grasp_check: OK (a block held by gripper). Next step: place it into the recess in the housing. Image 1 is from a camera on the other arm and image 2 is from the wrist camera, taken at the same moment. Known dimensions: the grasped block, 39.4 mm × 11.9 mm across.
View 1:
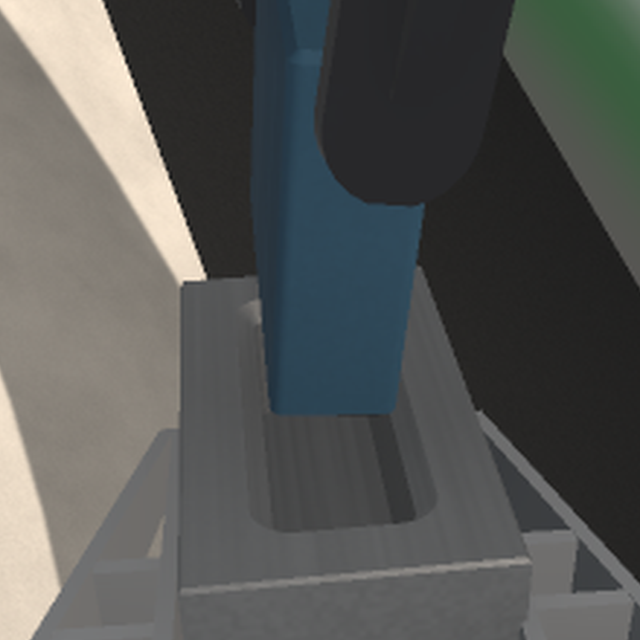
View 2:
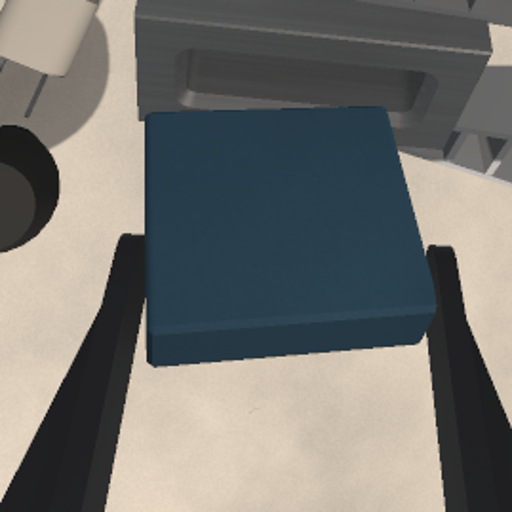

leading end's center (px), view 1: (314, 295)
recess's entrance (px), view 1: (324, 394)
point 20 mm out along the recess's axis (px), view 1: (318, 218)
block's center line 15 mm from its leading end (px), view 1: (324, 171)
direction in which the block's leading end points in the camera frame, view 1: [-0.08, 0.75, 0.65]
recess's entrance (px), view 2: (304, 90)
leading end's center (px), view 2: (265, 128)
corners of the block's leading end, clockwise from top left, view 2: (149, 112), (381, 105), (369, 142), (149, 150)
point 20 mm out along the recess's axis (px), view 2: (301, 193)
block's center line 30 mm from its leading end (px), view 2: (288, 298)
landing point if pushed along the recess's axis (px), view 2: (268, 87)
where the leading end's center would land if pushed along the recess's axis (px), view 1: (317, 364)
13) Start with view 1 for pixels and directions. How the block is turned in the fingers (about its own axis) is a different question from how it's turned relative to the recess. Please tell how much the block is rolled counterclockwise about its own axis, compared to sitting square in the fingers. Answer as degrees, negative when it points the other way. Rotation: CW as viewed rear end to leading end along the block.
-6
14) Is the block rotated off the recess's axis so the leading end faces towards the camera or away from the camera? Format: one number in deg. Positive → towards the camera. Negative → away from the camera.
-9
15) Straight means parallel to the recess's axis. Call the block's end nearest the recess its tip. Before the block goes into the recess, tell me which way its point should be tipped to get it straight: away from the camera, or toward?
Toward
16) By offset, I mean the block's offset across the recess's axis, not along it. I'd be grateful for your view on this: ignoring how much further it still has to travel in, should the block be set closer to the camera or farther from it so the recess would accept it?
closer
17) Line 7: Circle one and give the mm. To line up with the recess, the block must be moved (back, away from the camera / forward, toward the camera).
Forward, toward the camera, 6 mm
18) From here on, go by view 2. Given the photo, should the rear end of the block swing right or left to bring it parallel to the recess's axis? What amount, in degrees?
left, 9 degrees
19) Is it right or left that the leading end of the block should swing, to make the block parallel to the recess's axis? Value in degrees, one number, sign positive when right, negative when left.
9
